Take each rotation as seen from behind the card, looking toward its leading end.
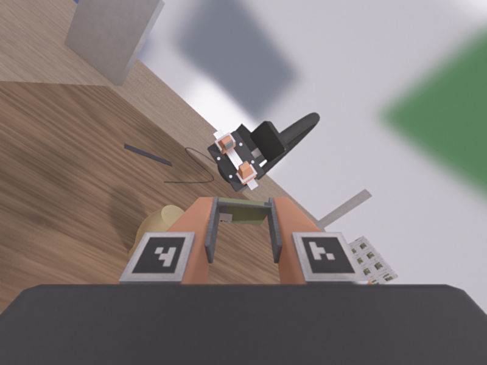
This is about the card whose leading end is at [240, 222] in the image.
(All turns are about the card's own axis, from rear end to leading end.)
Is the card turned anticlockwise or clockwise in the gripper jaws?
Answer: Clockwise
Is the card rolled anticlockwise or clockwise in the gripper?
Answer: Clockwise
